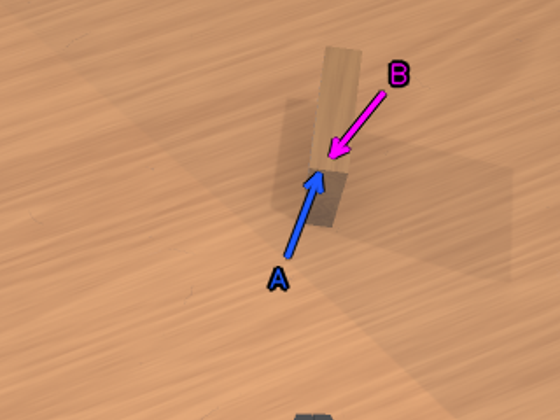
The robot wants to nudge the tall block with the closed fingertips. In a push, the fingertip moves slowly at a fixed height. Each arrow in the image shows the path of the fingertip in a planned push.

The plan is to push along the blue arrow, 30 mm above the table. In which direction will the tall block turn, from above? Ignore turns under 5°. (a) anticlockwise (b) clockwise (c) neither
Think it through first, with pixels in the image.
The push goes from [287, 255] to [318, 175].
In the image, it goes mostly up.
The center of mass is at [329, 144]. Projected to the push's height, it's at [327, 150].
The push's line passes through the center of mass.
Pushing up, through the center of mass, slides it with almost no turn.
Answer: c
